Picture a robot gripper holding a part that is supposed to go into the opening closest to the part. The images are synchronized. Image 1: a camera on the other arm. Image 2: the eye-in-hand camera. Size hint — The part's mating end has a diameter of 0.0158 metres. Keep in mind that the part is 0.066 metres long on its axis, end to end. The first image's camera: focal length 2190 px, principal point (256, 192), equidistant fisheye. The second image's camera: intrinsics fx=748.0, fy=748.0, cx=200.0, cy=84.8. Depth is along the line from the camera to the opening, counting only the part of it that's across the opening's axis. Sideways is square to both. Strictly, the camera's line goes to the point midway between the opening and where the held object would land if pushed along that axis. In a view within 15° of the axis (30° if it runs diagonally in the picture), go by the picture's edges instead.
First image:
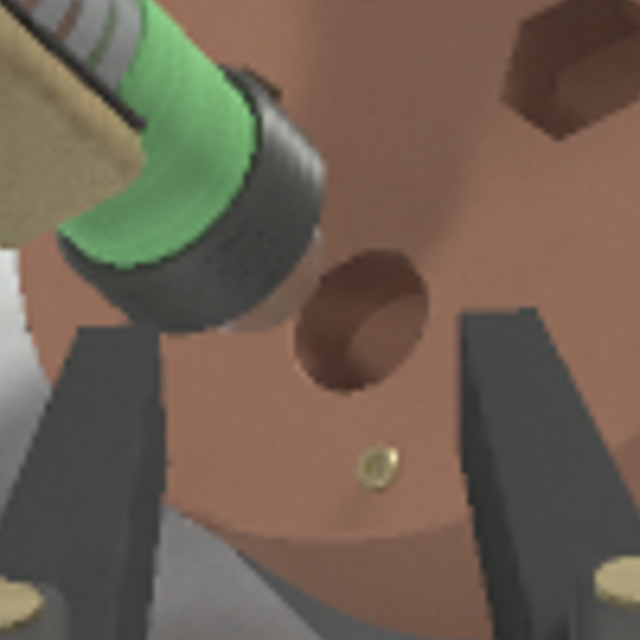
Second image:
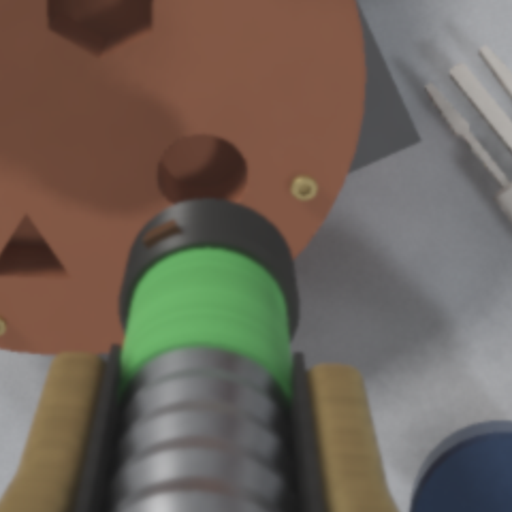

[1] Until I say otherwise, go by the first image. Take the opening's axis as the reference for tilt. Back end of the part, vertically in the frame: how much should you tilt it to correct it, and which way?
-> 3.2°, down

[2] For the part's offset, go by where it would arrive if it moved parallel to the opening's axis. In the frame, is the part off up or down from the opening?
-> down

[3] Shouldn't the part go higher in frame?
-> Yes
